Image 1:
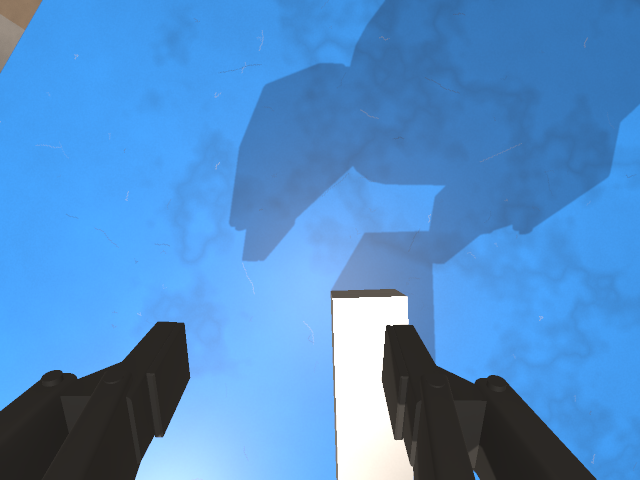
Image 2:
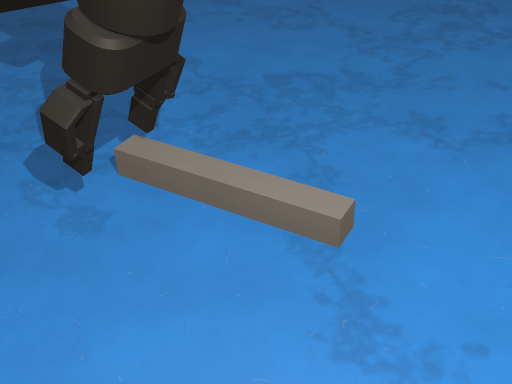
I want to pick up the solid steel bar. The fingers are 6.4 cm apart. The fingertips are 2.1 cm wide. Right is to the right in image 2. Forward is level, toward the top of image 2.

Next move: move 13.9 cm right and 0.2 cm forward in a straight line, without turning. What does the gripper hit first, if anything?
Nothing
